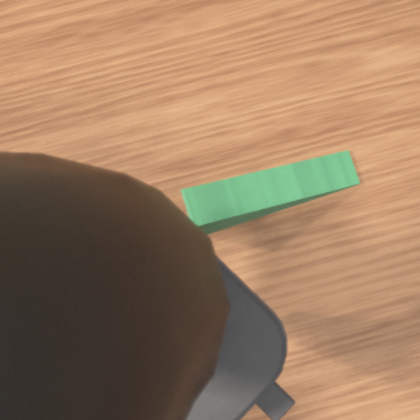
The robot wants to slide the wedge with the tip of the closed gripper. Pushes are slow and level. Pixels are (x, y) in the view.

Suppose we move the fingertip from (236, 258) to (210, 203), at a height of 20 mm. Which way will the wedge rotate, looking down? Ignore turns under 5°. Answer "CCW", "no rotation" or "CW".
CW
